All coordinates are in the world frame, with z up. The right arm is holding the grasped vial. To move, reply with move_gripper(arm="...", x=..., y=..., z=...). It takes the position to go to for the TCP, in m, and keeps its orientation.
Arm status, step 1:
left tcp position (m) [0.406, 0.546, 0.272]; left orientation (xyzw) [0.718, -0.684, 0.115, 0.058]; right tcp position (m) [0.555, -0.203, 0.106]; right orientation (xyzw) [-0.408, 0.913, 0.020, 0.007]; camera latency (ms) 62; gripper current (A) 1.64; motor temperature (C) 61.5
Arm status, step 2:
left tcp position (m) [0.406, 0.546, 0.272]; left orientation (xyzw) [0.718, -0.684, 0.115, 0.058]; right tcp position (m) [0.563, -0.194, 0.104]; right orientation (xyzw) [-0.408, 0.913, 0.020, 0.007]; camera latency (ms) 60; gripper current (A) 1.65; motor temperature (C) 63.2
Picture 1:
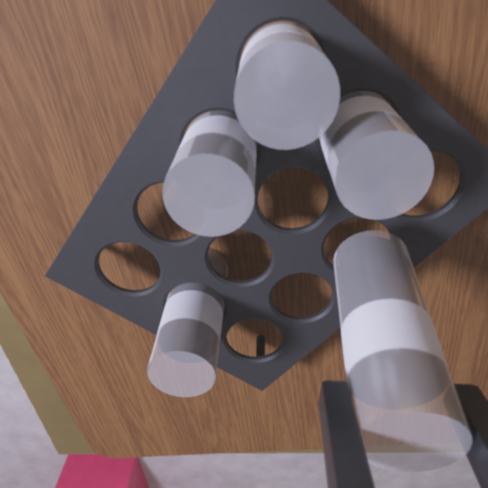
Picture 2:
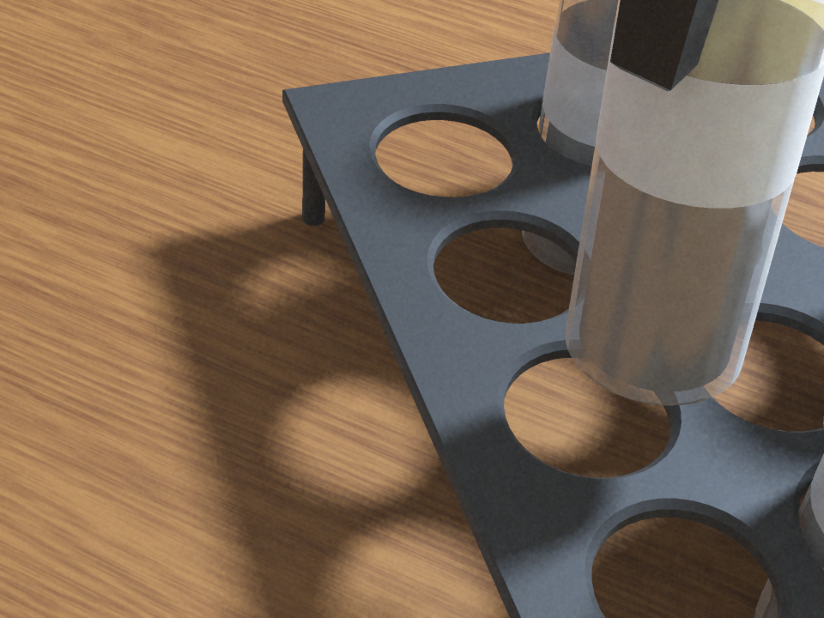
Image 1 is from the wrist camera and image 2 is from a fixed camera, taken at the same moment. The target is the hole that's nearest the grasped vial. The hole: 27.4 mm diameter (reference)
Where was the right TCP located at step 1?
[0.555, -0.203, 0.106]

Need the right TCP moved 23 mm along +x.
move_gripper(arm="right", x=0.586, y=-0.194, z=0.104)

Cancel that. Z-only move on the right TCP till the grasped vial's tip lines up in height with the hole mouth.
move_gripper(arm="right", x=0.563, y=-0.194, z=0.086)

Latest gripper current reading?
1.65 A
